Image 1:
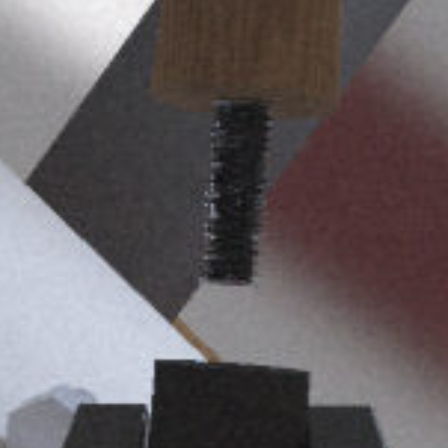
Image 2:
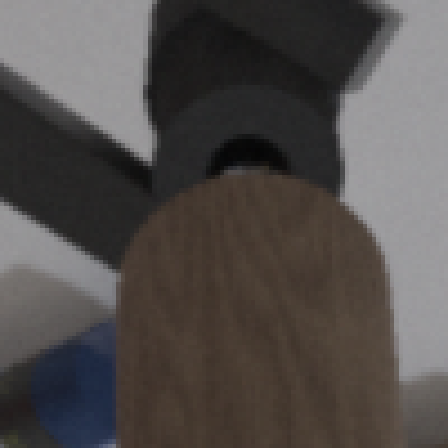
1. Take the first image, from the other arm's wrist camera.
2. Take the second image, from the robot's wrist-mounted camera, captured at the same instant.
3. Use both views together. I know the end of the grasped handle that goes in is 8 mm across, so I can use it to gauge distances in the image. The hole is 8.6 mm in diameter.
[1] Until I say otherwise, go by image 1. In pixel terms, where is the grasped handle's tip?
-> x=229, y=285

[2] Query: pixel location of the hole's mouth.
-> x=232, y=366

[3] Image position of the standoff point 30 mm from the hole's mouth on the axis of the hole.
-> x=252, y=128

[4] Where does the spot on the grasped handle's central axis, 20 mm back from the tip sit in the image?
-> x=242, y=126

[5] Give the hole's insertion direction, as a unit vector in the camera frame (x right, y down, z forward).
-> [-0.08, 1.00, -0.01]

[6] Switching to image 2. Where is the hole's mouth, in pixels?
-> x=248, y=176

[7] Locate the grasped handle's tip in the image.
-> x=249, y=200

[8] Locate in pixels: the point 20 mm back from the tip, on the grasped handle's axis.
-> x=253, y=286

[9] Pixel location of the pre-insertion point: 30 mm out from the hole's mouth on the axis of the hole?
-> x=254, y=301

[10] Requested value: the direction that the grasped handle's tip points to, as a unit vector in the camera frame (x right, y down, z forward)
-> [0.07, -0.22, 0.97]

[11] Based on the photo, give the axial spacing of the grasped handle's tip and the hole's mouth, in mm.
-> 10.1

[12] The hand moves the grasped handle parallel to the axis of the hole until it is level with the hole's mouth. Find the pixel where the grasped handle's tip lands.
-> x=247, y=162

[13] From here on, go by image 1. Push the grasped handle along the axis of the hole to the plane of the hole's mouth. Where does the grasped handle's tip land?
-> x=223, y=365

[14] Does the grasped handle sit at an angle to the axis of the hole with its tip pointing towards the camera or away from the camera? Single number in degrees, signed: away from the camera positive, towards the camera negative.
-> 0

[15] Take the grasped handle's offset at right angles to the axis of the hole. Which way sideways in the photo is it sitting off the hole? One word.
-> left

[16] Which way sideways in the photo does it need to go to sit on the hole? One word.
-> right

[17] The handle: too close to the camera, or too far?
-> Too close
